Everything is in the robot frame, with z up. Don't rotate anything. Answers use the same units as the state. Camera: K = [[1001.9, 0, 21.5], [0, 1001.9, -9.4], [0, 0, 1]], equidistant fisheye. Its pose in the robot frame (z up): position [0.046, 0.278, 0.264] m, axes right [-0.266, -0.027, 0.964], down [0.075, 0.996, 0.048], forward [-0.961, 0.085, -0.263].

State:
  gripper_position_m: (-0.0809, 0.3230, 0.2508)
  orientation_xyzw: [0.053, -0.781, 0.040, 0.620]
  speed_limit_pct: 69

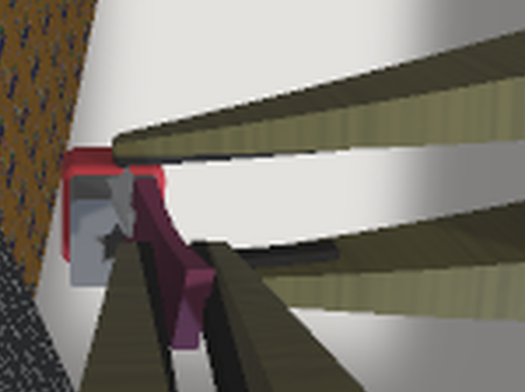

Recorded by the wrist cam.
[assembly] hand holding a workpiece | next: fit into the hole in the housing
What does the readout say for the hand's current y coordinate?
0.3230 m
